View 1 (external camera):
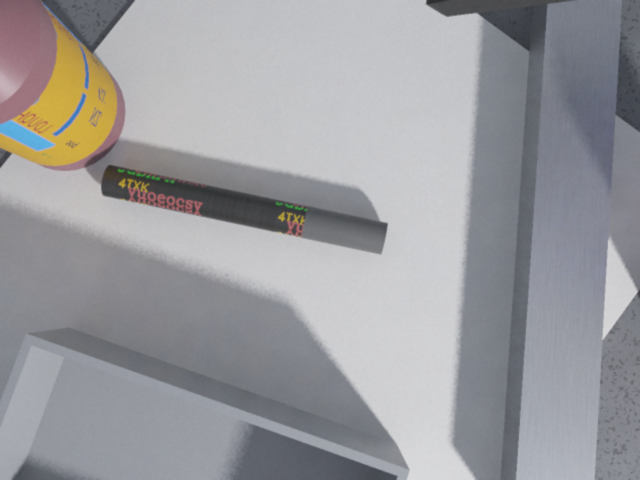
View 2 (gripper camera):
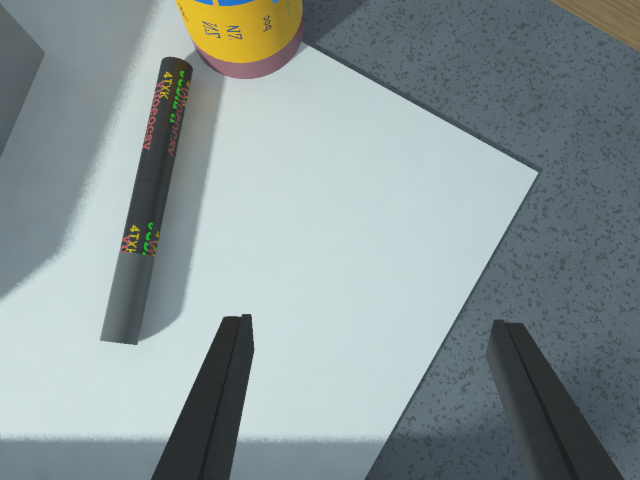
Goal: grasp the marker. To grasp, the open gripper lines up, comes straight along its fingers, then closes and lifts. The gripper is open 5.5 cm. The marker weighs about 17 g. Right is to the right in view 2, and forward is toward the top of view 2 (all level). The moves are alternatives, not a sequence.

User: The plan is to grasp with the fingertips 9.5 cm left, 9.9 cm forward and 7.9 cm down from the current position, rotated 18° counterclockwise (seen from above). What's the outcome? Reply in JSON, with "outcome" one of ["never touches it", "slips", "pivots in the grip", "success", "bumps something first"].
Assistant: {"outcome": "never touches it"}

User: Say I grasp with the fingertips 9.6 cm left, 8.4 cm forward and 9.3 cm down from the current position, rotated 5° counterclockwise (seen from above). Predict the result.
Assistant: The fingers miss it, and close on air.

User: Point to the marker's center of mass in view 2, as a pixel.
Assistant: (149, 195)

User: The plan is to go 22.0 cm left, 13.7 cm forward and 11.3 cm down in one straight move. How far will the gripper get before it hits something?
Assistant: About 18.4 cm
